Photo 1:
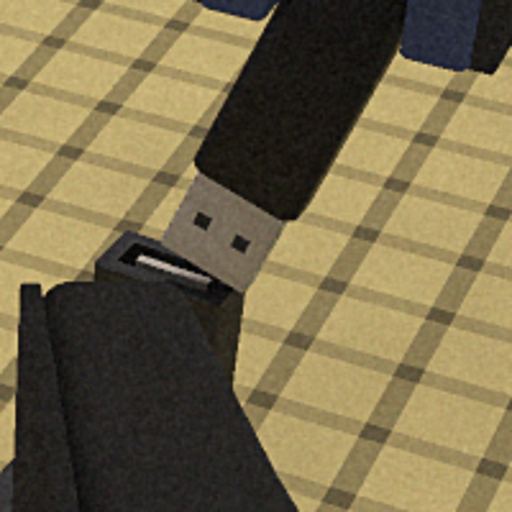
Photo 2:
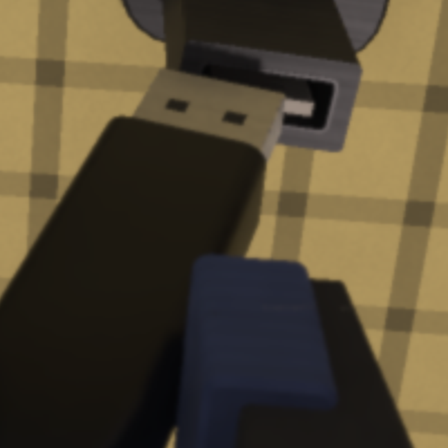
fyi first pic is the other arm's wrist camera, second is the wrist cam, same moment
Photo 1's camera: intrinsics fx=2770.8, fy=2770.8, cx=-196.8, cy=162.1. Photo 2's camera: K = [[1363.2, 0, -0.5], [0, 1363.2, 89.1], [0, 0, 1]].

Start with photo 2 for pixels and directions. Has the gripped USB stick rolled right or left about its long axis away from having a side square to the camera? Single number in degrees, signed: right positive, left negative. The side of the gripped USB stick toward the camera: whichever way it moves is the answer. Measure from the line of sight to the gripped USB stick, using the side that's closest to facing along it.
-17
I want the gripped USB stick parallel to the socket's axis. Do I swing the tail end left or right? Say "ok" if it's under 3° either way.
right
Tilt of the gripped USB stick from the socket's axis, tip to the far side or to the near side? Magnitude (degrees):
5° to the near side
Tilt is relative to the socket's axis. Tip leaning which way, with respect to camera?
Toward the camera.
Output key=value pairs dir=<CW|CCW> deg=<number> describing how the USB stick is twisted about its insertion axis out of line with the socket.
dir=CCW deg=5
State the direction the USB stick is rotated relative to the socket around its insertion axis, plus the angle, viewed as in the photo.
counterclockwise, 5°
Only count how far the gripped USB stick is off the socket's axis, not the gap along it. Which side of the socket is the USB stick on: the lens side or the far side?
the lens side
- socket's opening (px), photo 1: [171, 267]
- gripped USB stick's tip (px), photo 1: [205, 263]
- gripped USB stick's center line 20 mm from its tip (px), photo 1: [280, 130]
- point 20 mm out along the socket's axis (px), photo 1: [188, 127]
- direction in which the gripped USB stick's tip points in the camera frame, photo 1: [-0.37, 0.80, 0.47]
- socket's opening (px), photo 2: [264, 97]
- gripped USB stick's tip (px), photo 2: [220, 99]
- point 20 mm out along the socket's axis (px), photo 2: [286, 195]
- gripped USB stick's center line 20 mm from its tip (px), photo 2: [156, 225]
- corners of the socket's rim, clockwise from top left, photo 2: [203, 63], [336, 82], [324, 130], [193, 111]
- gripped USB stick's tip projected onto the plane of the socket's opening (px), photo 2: [218, 90]
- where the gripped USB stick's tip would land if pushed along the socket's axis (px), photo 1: [203, 278]
